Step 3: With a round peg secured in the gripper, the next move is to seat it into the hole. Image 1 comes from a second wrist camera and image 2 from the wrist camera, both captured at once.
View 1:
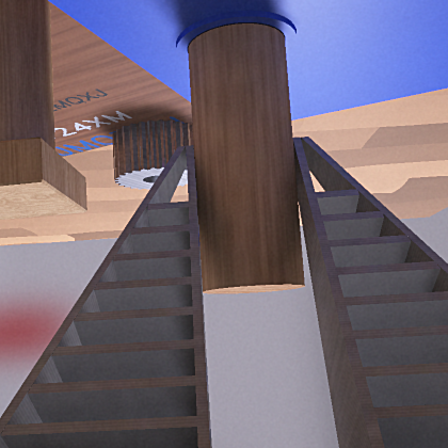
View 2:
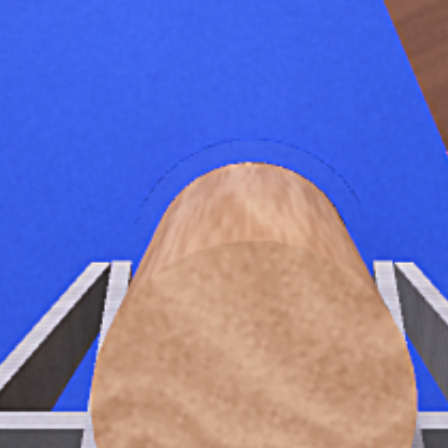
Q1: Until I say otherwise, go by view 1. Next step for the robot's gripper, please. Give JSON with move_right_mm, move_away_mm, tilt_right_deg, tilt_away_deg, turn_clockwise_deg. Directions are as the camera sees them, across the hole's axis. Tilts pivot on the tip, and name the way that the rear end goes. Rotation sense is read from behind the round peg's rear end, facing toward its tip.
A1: {"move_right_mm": 0.0, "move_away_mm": -0.1, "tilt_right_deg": 0, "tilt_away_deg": 0, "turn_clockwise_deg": 0}
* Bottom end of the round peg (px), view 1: (236, 47)
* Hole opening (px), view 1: (235, 46)
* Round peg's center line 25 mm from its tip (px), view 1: (244, 163)
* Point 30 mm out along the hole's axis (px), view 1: (246, 186)
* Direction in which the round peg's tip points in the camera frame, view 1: [-0.05, -0.99, 0.13]
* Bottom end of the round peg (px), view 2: (251, 262)
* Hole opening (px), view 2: (251, 262)
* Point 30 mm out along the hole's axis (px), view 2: (251, 328)
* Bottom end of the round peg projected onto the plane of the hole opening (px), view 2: (251, 262)
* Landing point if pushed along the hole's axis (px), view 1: (236, 46)
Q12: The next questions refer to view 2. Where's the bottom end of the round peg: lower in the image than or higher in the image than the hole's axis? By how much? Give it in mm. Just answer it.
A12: 0.1 mm higher
